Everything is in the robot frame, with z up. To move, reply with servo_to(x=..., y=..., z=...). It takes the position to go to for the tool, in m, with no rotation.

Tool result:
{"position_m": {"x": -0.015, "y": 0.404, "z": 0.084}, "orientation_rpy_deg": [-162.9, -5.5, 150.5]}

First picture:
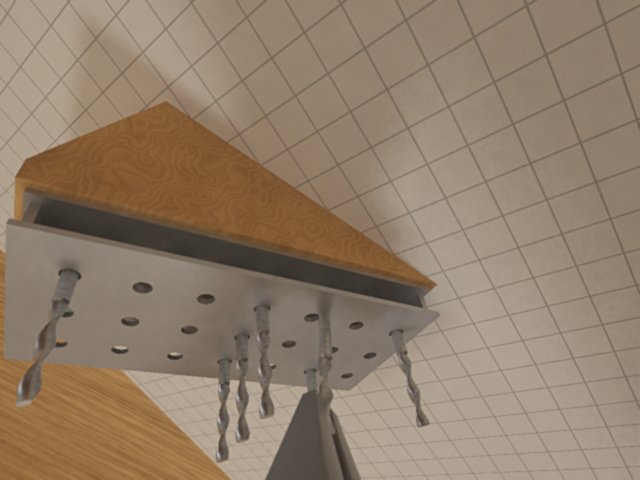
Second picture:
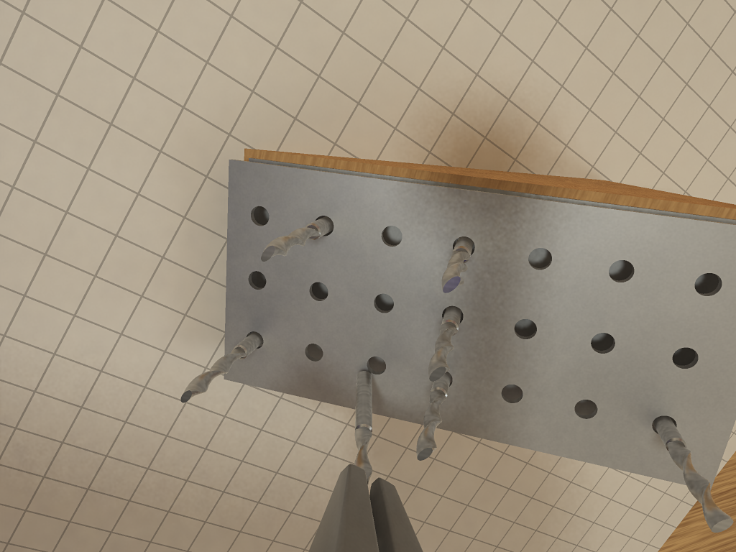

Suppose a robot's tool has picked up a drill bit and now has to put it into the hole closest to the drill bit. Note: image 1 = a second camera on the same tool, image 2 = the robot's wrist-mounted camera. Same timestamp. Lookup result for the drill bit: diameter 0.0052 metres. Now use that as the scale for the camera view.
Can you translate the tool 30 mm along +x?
servo_to(x=0.015, y=0.404, z=0.084)
